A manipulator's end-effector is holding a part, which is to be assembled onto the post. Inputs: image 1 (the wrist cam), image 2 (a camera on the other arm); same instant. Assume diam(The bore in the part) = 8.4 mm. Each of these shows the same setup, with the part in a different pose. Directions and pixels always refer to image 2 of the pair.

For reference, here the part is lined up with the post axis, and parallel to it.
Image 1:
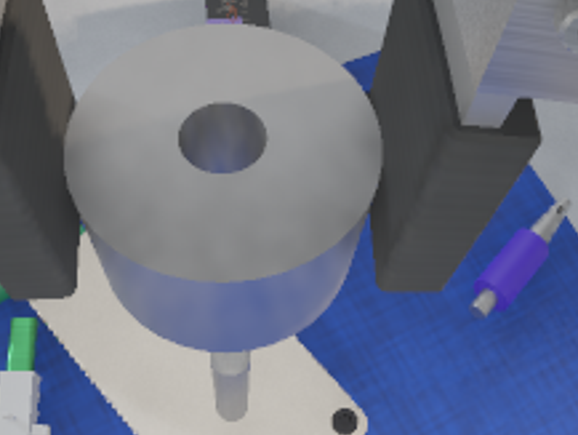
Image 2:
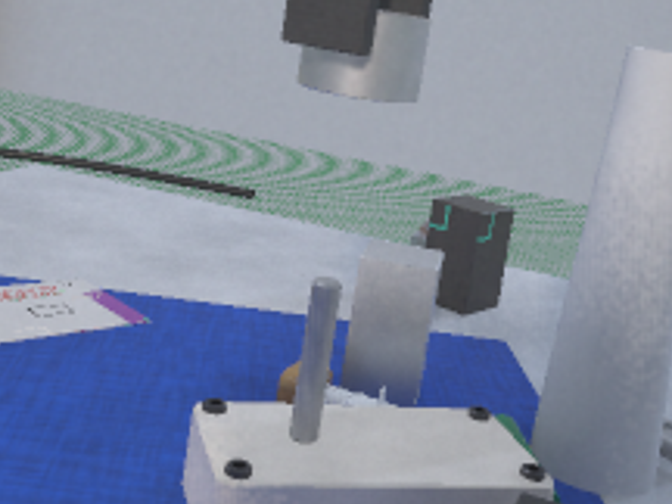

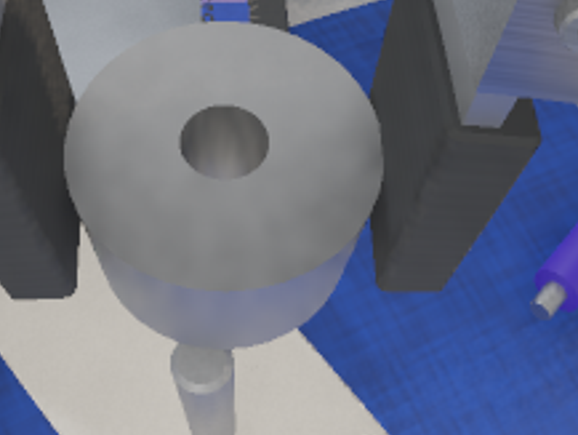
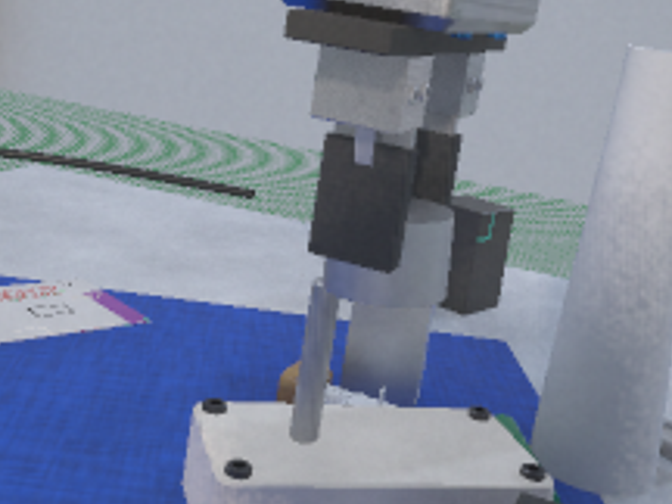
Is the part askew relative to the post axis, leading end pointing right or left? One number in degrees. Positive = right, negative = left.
4
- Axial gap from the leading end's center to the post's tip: 2 mm

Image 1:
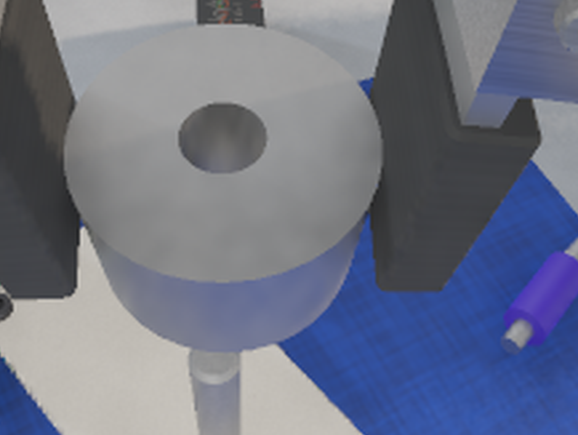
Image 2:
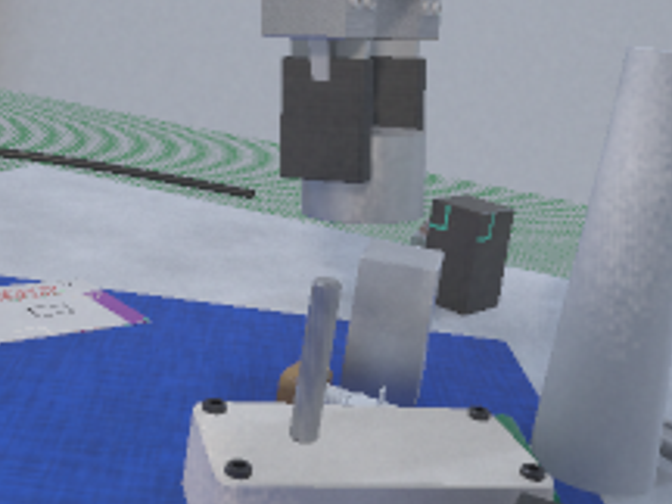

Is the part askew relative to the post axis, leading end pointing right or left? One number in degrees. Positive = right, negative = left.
8
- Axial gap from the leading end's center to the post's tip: 19 mm

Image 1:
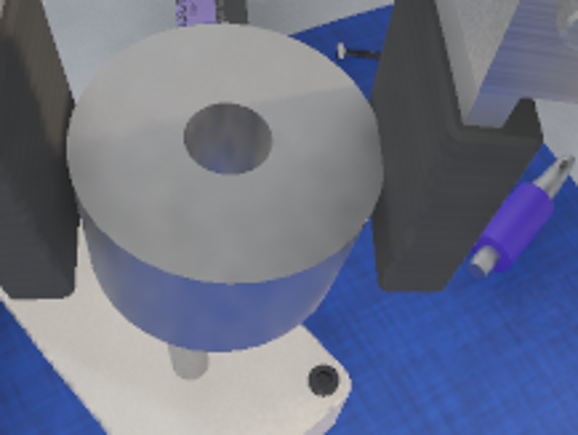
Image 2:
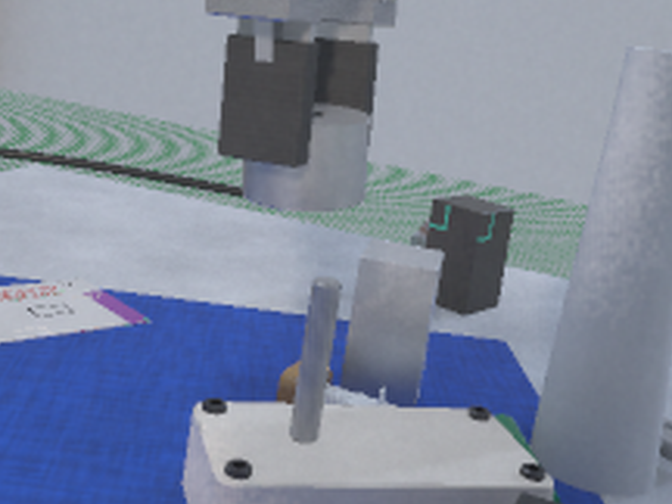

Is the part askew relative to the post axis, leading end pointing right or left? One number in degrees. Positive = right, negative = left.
6
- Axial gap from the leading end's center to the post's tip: 21 mm

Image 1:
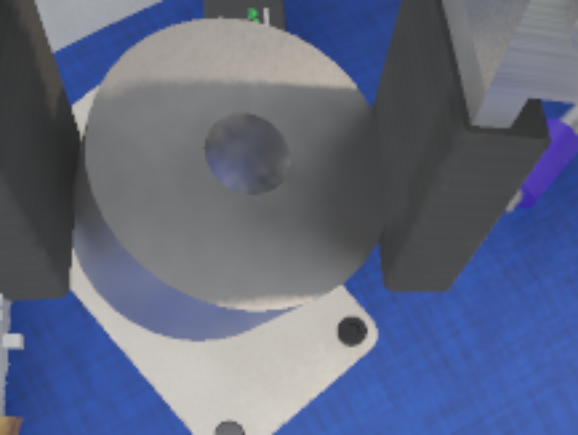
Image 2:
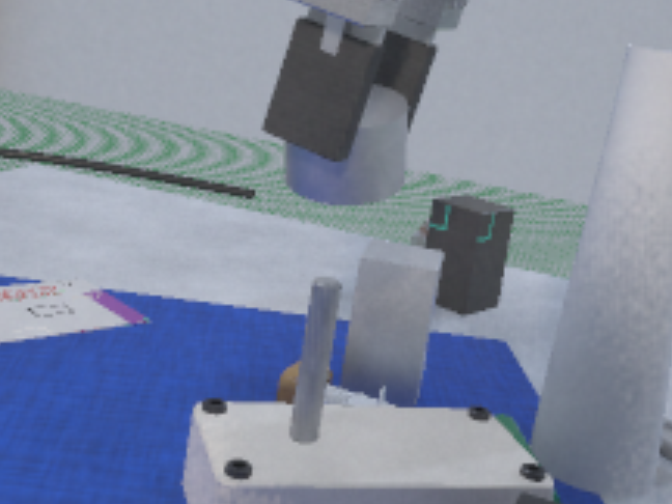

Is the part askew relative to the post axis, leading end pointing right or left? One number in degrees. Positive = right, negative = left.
7
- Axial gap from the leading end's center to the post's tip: 26 mm
